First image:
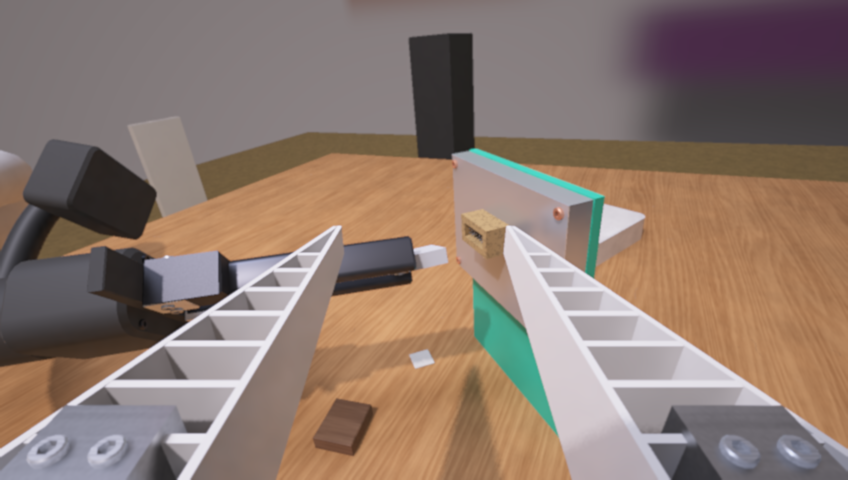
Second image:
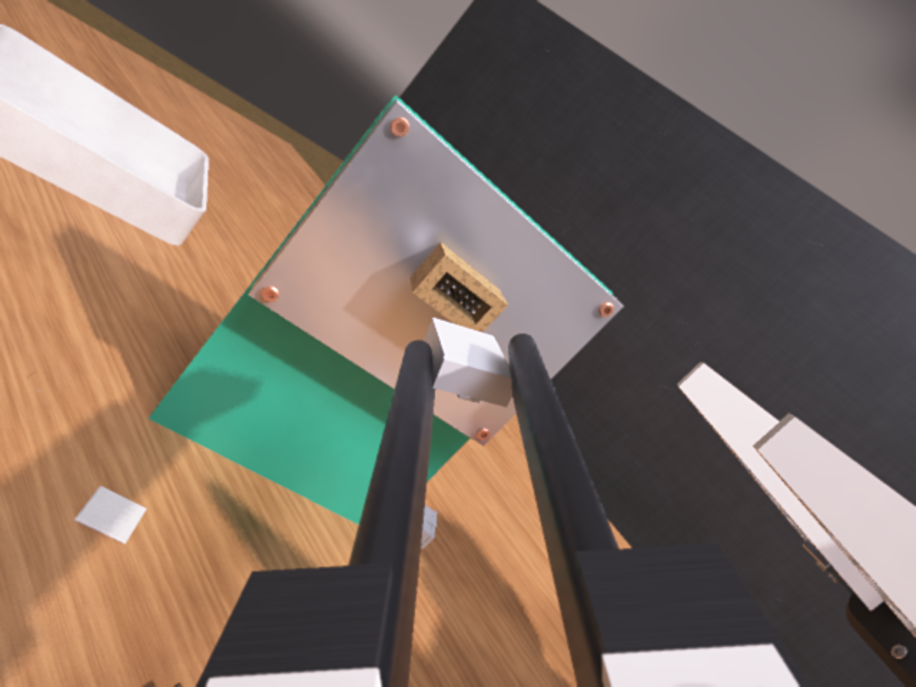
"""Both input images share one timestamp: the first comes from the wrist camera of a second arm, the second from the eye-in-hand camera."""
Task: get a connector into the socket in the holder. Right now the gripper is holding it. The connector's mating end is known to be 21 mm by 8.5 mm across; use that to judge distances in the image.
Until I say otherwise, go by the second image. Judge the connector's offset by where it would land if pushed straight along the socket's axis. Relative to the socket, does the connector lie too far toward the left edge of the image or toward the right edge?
It lies too far toward the left edge.
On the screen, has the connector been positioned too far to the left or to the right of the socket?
It has been positioned too far to the left.
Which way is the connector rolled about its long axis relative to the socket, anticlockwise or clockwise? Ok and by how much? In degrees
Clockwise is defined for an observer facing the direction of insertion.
19° anticlockwise
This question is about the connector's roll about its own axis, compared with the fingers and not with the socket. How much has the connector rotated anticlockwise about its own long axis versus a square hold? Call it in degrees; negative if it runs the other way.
-26
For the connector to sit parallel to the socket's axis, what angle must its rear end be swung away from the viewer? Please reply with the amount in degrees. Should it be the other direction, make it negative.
1
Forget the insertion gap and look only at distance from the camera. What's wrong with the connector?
Too far from the camera.
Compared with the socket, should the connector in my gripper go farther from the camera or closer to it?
It should go closer to the camera.
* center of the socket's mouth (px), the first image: [473, 235]
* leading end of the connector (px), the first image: [439, 253]
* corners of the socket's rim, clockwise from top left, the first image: [464, 222], [482, 235], [482, 249], [464, 235]
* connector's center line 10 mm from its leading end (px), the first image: [423, 257]
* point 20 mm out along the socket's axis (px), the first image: [442, 243]
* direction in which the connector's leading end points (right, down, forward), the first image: [0.92, -0.20, 0.34]
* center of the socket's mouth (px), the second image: [461, 299]
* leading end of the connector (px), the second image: [458, 338]
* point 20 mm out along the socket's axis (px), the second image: [470, 322]
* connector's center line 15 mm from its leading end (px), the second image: [467, 359]
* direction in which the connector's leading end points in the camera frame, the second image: [-0.18, -0.42, 0.89]
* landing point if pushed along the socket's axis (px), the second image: [449, 311]
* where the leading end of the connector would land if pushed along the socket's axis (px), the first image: [473, 244]
